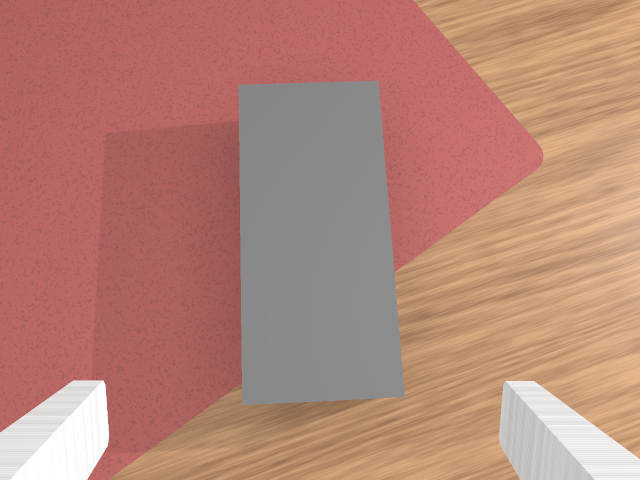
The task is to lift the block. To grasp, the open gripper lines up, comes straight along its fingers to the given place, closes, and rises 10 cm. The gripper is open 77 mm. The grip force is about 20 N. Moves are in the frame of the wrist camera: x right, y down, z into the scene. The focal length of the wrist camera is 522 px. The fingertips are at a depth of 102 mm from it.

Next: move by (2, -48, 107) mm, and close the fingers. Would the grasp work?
No.
